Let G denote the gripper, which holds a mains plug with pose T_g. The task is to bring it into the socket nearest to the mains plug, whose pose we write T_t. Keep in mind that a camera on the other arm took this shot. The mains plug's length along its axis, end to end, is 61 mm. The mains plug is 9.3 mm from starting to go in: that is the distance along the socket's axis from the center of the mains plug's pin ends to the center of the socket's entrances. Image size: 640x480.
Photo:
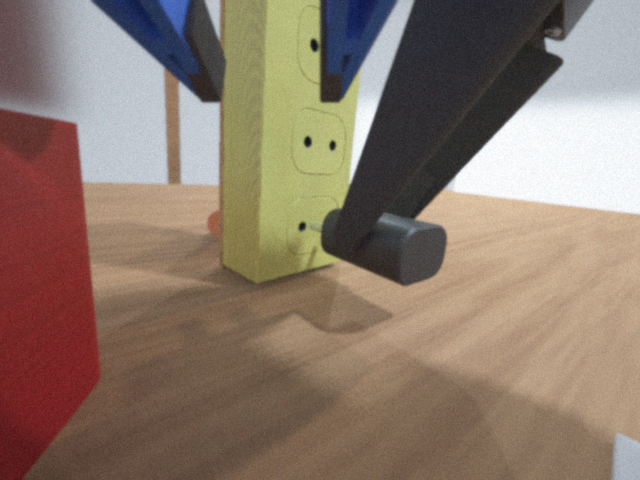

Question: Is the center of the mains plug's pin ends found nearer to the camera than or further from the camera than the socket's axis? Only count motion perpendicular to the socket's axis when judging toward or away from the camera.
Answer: Nearer
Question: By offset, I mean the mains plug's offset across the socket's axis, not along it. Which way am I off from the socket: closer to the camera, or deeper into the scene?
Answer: Closer to the camera.
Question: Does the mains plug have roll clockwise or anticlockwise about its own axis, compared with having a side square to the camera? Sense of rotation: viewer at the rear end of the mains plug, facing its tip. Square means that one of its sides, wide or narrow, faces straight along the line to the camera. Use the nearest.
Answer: Anticlockwise
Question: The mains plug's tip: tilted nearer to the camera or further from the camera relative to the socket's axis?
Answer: Further
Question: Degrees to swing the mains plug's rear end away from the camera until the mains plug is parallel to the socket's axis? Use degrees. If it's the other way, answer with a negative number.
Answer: +6
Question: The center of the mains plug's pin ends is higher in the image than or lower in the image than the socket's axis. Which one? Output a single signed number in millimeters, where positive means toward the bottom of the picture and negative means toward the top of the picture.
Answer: -2.1
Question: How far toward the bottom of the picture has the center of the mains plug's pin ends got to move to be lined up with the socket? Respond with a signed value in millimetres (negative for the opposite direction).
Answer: +2.1
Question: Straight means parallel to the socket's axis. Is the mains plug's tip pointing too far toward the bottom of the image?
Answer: No
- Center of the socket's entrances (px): (314, 225)
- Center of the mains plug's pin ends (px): (324, 224)
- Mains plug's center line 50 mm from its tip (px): (402, 248)
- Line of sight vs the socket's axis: 46 deg
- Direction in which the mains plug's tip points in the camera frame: [-0.63, -0.22, 0.74]
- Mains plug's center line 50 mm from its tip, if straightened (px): (409, 246)
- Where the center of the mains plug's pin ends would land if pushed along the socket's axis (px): (313, 220)
